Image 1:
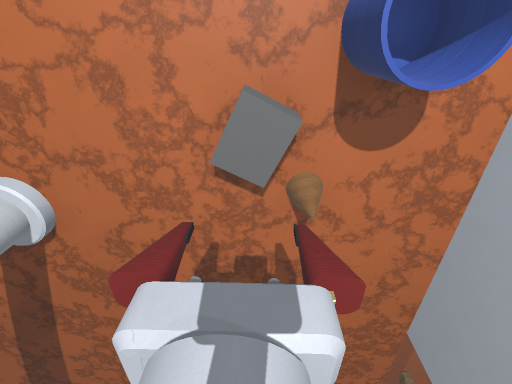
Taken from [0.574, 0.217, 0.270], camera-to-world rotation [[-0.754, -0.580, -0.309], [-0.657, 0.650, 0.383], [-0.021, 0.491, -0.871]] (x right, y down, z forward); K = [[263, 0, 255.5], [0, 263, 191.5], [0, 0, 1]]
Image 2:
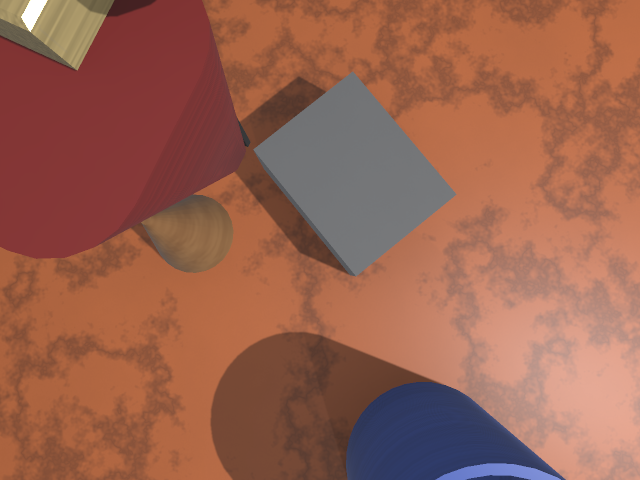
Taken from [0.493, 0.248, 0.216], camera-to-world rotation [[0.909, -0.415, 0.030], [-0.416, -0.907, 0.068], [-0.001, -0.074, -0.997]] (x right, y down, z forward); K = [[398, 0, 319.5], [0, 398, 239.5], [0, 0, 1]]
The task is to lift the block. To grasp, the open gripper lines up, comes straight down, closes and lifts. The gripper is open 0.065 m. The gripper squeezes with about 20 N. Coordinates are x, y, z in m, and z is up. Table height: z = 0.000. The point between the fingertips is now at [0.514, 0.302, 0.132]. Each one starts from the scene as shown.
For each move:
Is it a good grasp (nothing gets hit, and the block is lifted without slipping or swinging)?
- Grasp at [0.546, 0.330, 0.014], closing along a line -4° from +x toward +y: No
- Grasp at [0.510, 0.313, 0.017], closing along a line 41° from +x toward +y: No
